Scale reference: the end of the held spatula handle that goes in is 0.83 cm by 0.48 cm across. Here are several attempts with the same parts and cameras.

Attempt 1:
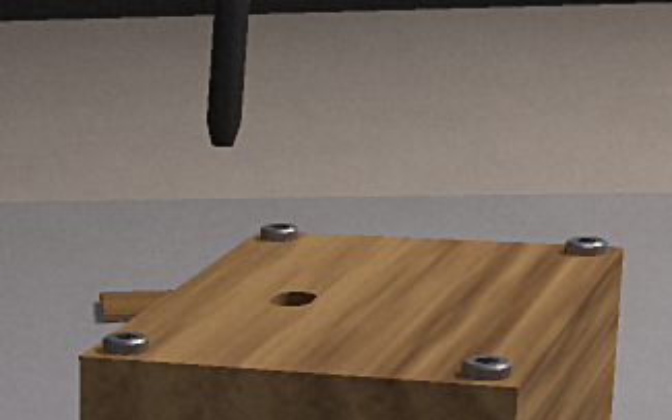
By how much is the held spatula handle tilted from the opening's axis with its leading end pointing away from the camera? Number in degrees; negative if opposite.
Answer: -12
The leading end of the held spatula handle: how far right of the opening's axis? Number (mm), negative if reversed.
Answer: -12
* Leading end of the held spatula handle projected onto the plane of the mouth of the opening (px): x=220, y=268

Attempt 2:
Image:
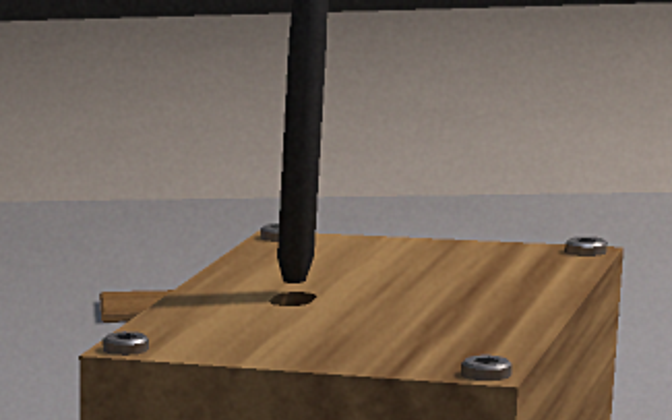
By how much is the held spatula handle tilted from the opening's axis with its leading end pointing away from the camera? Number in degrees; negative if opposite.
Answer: -6
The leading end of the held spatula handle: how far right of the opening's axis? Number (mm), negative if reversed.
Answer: 0
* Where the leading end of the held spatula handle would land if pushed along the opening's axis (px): x=294, y=295

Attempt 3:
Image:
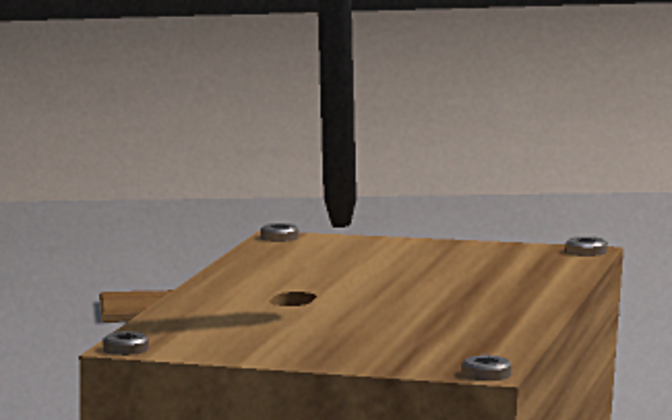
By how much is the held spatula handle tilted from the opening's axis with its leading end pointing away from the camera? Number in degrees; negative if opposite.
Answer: 1
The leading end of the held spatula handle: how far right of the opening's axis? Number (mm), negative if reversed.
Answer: 7
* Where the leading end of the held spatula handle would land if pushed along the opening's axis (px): x=338, y=311

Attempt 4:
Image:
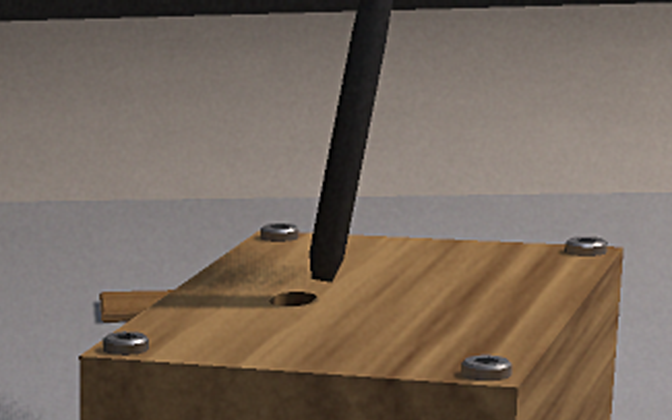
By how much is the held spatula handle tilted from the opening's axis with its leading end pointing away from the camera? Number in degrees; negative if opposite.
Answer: -14
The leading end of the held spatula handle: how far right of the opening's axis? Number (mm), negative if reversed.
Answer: 5
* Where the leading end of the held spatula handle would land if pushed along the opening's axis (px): x=321, y=300

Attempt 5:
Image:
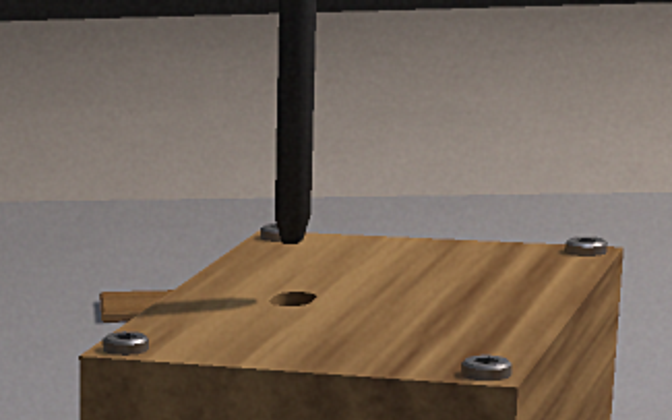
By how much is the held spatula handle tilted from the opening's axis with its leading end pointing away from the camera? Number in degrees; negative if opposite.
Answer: 0
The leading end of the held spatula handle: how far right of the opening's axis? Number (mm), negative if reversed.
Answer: 0
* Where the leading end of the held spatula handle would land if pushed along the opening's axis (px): x=291, y=298

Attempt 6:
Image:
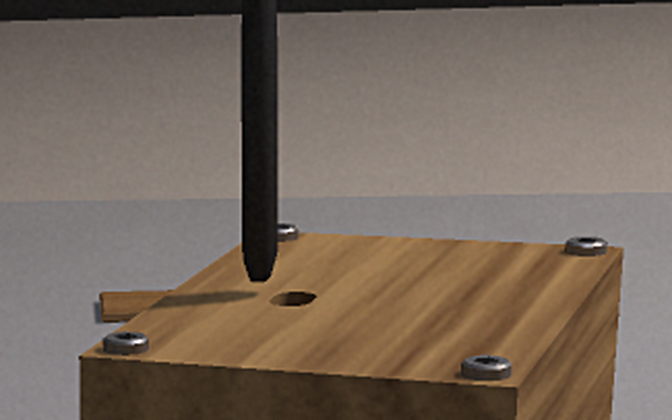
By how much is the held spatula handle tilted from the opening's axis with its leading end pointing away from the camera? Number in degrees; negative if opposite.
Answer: 2
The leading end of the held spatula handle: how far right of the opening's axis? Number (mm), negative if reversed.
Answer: -5
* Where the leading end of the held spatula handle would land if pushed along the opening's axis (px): x=260, y=294

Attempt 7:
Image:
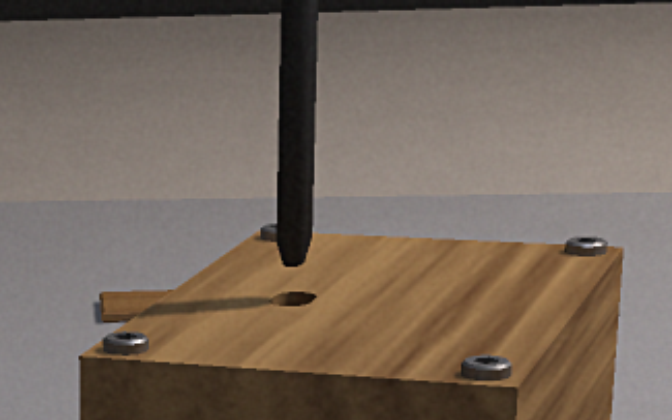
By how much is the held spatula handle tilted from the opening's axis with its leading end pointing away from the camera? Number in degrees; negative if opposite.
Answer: 0
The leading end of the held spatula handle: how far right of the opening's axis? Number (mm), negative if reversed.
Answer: 0
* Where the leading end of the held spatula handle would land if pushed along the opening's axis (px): x=293, y=299
